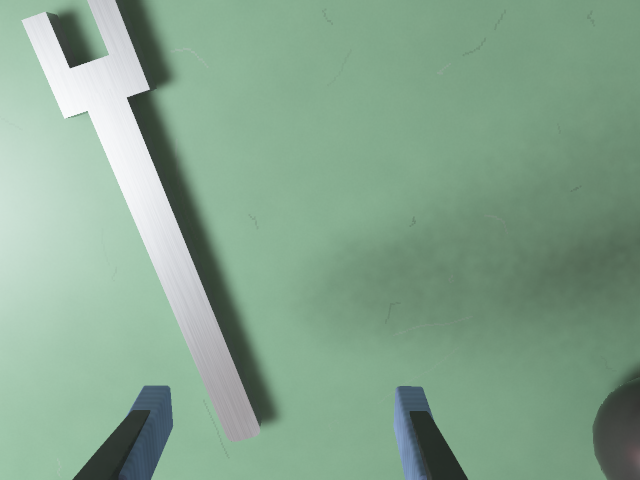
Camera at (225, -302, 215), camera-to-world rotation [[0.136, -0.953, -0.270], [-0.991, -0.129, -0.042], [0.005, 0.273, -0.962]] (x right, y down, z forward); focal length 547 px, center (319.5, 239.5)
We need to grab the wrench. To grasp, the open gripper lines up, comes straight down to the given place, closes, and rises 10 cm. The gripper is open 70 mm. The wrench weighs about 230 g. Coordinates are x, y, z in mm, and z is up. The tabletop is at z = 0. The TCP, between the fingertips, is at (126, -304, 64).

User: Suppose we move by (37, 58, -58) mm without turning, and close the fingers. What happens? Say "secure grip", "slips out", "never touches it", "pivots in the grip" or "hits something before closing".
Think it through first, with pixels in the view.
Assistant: Open fingertips: (68, 223) and (245, 224)
Their height above the table: 5 mm
Way in: clear.
The fingers overlap it by 4 mm from their tips.
Width at the pads: 20 mm
Once gripped, the pads press on it head-on.
Weight: about 230 g
Center of mass: (160, 223), 0 mm horizontally from the middle of where it's gripped
The pads can hold that.
Answer: secure grip

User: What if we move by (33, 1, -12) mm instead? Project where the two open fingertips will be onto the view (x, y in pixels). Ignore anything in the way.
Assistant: (185, 295) and (404, 296)

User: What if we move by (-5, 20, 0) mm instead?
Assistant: (107, 411) and (329, 412)

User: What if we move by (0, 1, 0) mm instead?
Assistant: (167, 406) and (389, 406)

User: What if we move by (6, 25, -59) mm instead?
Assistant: (149, 306) and (318, 307)

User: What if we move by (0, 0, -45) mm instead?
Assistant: (201, 342) and (378, 342)

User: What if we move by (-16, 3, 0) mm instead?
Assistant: (159, 447) and (376, 448)
